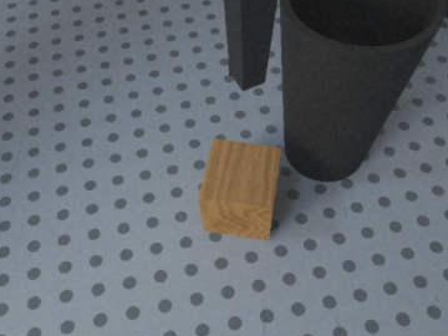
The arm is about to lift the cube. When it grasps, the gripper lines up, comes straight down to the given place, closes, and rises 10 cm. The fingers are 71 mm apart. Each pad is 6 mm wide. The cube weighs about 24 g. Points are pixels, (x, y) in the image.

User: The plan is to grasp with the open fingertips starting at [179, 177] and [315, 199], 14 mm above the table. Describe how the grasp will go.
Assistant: It's held firmly, and lifts cleanly.
